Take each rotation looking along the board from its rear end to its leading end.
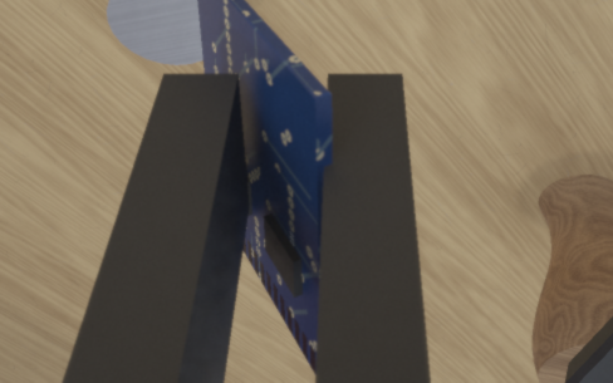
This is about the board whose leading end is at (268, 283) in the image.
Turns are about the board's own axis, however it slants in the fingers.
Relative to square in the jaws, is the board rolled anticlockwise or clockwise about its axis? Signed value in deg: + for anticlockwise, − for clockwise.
28
